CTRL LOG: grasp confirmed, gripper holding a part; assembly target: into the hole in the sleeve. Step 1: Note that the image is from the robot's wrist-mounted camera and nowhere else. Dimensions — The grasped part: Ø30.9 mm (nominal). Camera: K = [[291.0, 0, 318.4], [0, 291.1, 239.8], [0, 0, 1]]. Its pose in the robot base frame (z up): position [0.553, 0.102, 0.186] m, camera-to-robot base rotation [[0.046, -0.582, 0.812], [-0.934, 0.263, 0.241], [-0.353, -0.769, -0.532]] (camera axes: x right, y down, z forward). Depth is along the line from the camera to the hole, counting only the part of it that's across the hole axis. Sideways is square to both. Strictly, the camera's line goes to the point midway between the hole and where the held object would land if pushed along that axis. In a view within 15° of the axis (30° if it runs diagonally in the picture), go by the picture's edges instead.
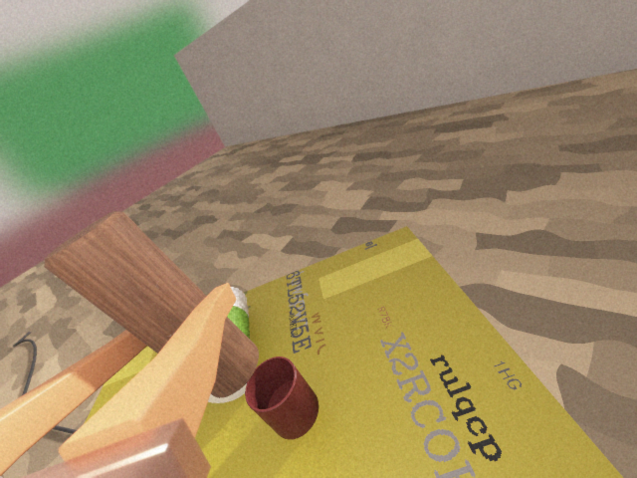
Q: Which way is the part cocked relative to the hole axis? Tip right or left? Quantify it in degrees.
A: 4° right
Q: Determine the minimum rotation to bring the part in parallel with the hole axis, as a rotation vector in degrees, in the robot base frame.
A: [7, -1, 0]
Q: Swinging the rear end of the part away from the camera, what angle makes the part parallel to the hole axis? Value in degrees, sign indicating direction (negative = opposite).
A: -6
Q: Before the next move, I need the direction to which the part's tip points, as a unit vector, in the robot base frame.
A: [-0.02, -0.12, -0.99]
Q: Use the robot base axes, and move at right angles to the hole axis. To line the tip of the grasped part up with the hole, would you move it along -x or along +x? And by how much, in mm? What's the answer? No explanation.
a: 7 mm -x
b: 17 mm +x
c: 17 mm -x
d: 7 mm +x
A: d
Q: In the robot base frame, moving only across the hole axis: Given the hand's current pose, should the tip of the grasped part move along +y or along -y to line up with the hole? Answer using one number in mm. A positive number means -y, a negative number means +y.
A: +5
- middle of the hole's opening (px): [270, 381]
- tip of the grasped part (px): [236, 370]
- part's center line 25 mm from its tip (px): [205, 343]
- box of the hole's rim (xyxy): [246, 358, 293, 409]
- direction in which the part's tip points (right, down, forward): [0.46, 0.74, 0.49]
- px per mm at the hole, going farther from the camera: 1.3
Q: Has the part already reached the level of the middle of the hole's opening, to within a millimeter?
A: no
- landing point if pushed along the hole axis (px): [259, 395]
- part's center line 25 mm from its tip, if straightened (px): [210, 342]
